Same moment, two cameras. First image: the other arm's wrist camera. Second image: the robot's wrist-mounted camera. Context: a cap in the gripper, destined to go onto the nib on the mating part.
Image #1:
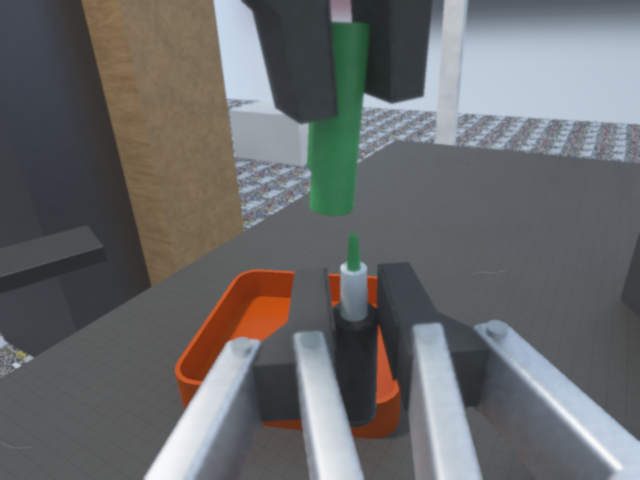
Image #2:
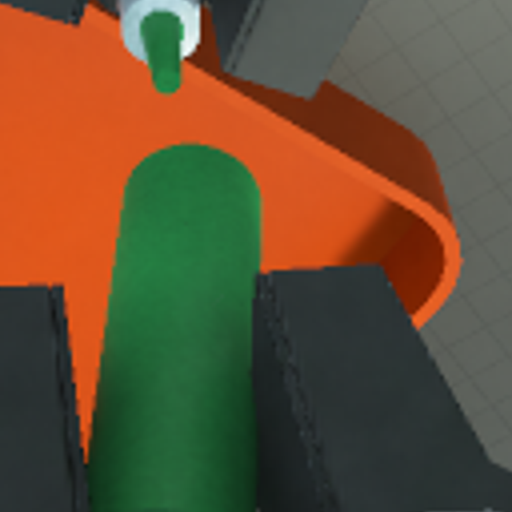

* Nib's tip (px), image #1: (353, 235)
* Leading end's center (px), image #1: (331, 207)
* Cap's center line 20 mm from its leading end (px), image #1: (336, 135)
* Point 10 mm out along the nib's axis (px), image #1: (353, 200)
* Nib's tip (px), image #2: (167, 82)
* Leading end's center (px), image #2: (192, 202)
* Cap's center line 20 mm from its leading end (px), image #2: (181, 340)
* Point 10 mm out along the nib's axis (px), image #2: (173, 139)
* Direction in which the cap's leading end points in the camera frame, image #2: [0.10, -0.51, 0.85]
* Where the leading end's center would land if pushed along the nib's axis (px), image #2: (188, 175)
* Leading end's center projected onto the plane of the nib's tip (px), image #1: (331, 222)
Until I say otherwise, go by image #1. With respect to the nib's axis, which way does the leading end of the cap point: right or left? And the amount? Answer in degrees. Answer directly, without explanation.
5° left
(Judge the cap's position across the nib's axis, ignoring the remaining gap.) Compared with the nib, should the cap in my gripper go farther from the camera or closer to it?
It should go closer to the camera.
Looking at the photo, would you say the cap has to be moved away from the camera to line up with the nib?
No
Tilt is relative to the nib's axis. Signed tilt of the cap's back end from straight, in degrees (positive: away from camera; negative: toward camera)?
+3°
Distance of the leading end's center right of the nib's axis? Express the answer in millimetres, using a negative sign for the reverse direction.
-5.8
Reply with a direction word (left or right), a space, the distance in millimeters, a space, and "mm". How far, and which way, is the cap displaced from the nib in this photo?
left 5.8 mm
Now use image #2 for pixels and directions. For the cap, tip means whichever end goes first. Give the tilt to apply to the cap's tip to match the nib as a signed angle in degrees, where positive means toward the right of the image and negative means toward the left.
-6°
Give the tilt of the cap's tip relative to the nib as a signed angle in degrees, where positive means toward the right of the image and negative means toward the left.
+6°
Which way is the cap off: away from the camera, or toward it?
away
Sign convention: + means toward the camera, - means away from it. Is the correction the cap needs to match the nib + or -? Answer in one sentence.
The correction is +.
